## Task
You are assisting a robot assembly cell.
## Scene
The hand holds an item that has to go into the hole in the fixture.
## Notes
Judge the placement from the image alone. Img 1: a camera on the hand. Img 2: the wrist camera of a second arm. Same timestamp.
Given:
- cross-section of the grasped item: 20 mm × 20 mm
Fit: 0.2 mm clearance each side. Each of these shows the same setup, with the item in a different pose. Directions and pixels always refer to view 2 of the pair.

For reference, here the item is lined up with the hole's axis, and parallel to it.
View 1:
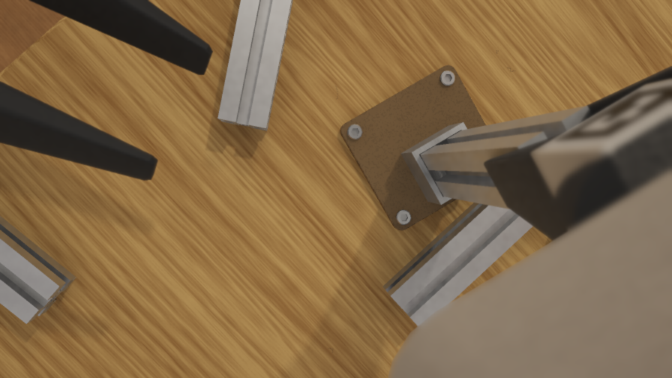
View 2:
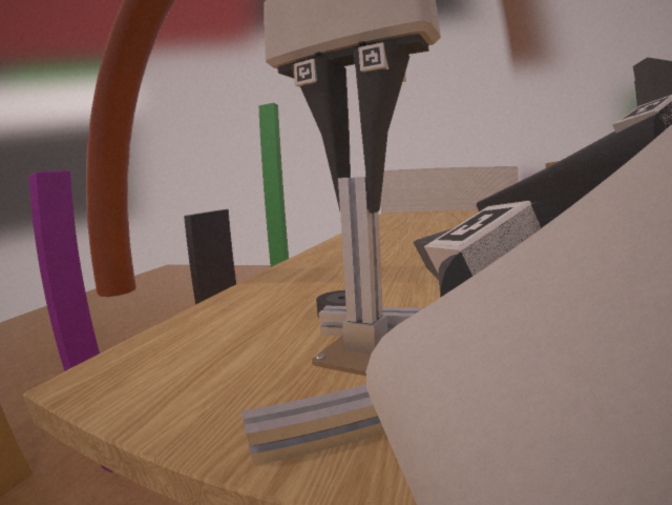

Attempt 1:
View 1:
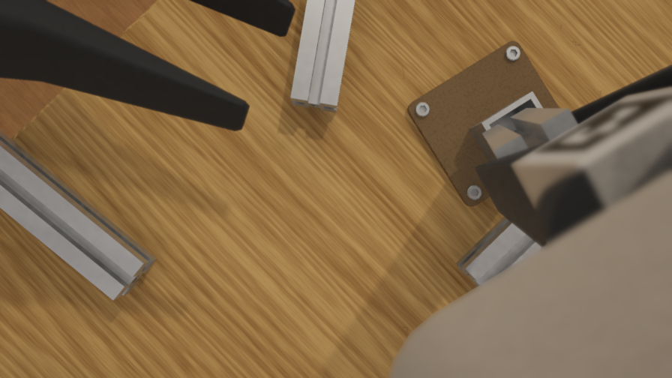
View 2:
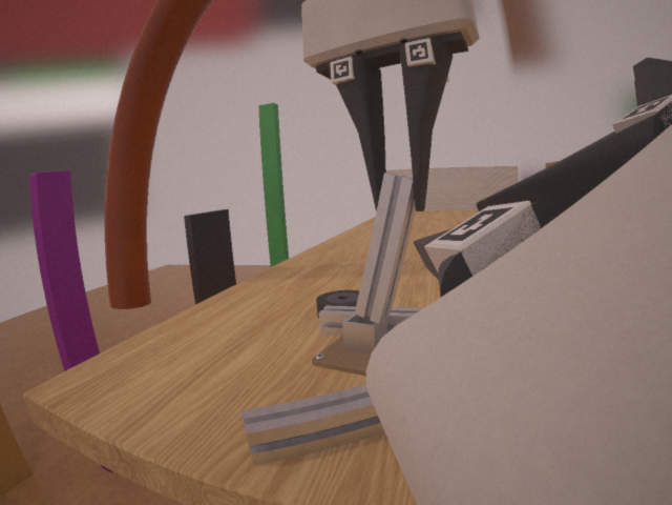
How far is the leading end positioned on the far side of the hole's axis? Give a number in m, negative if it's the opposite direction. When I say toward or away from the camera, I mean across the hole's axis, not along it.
-0.001
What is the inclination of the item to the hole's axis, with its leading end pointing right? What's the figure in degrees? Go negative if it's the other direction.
-14
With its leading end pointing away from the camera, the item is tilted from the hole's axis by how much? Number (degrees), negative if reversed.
6
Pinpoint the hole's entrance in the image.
(365, 318)
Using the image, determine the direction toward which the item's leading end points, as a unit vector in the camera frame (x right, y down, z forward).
[-0.18, 0.94, 0.29]

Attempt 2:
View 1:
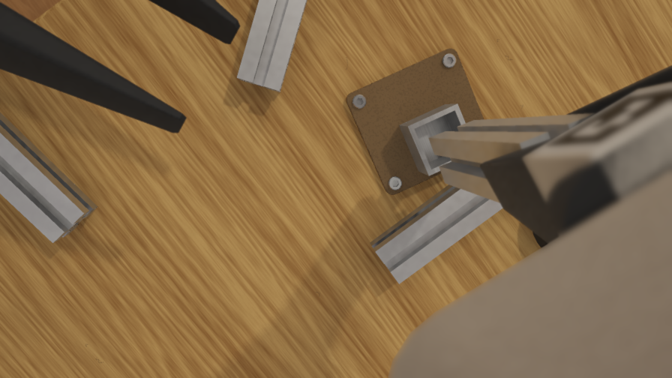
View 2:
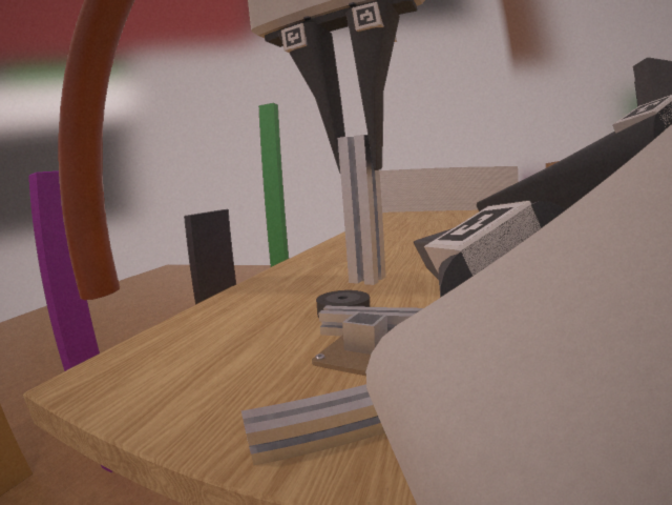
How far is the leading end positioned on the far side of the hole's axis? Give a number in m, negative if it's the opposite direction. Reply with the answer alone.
0.002
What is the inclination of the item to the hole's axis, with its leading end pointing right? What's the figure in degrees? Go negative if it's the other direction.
1
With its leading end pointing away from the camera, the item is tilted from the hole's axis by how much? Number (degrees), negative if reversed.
2
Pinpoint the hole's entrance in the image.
(365, 318)
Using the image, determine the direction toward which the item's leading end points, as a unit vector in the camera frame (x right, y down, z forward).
[0.08, 0.98, 0.20]

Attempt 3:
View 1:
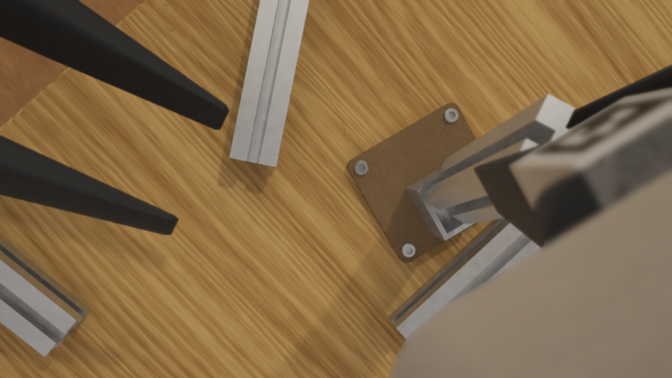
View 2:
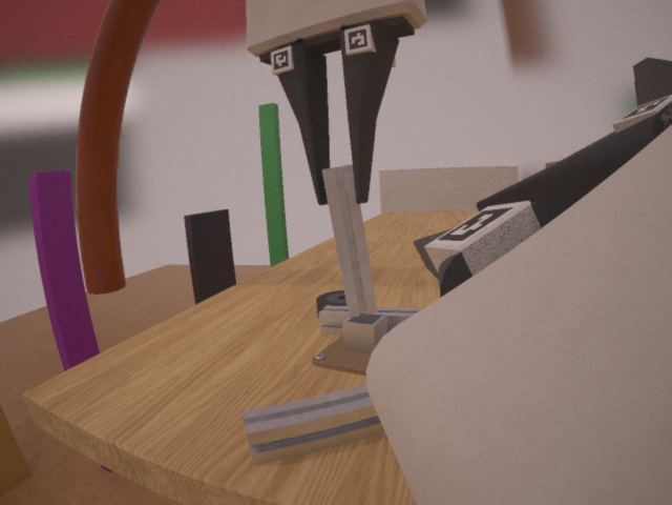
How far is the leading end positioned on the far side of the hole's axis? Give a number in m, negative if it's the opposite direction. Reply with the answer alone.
-0.005
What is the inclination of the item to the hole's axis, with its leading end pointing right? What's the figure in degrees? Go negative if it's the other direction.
6
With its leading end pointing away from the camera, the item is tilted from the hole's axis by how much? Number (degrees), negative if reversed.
6
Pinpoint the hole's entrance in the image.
(365, 318)
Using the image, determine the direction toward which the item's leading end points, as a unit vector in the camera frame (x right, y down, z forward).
[0.18, 0.95, 0.26]

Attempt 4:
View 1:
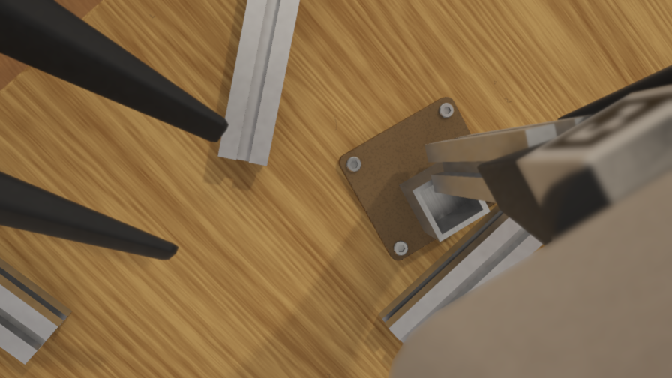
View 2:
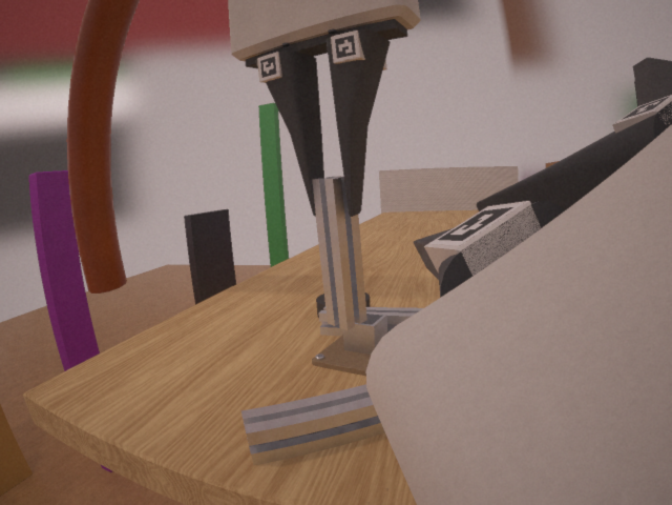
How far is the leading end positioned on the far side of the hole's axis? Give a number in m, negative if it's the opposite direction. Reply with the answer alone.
-0.009
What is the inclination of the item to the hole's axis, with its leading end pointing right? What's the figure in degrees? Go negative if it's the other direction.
2
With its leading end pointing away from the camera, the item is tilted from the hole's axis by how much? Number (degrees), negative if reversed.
5
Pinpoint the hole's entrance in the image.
(365, 318)
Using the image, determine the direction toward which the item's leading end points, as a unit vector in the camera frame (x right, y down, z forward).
[0.10, 0.96, 0.26]

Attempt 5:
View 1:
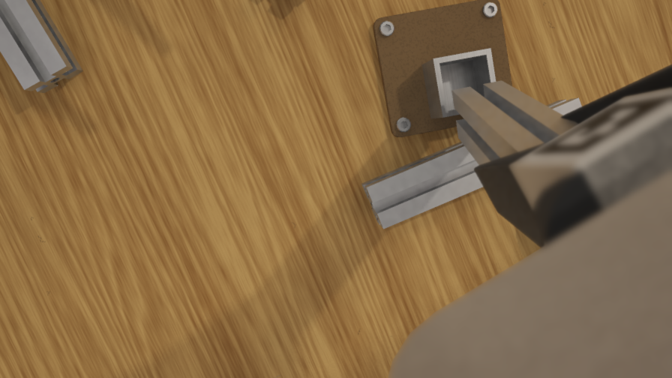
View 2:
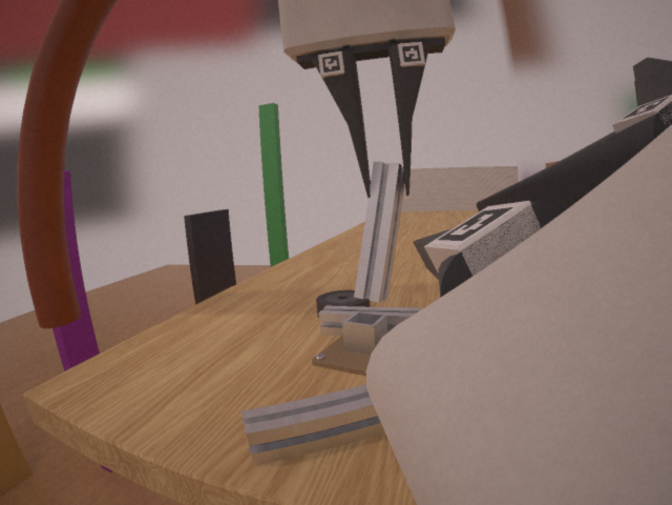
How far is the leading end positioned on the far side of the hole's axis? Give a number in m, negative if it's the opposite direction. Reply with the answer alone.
0.011
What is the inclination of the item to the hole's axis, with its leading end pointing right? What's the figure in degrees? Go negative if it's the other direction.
-11
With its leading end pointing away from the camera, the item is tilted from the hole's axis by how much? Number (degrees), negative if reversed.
-7
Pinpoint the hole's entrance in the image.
(365, 318)
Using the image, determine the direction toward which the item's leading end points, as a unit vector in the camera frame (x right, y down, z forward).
[-0.14, 0.99, 0.06]
